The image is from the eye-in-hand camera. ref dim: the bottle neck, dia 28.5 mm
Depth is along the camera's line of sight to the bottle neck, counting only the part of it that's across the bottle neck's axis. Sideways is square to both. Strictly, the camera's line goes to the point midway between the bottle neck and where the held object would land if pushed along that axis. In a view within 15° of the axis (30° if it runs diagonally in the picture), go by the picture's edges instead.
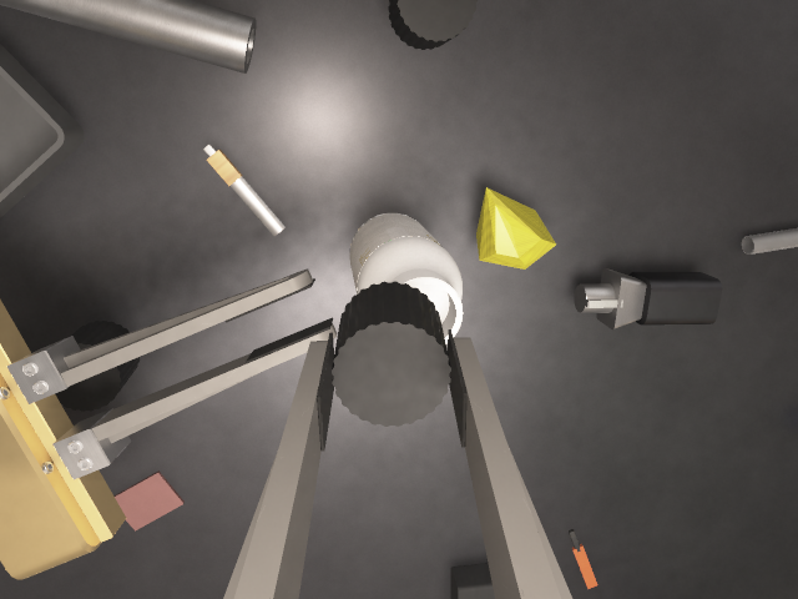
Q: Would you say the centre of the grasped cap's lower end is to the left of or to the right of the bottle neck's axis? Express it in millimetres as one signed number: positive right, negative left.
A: -12.5

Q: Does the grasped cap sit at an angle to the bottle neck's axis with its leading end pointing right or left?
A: Right

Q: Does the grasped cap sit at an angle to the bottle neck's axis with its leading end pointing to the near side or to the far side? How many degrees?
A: Near side, 3 degrees

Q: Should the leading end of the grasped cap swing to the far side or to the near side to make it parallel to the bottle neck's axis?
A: Far side

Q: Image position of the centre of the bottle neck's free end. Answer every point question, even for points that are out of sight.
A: [424, 315]

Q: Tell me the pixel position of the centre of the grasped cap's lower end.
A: [390, 329]

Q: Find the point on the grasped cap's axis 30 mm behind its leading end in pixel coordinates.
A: [391, 373]

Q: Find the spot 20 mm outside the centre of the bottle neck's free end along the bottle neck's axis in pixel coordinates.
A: [434, 335]

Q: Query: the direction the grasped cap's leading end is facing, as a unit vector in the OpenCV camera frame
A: [-0.02, -0.38, 0.93]

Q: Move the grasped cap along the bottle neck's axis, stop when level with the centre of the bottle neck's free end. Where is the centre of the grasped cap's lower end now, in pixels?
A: [386, 318]

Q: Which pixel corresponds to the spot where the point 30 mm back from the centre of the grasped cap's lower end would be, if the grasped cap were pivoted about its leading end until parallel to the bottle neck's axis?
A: [402, 364]

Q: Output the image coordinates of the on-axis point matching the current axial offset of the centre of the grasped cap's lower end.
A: [429, 326]

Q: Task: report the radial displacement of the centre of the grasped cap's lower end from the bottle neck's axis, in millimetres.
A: 13.4 mm

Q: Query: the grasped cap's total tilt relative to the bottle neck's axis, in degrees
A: 8 degrees
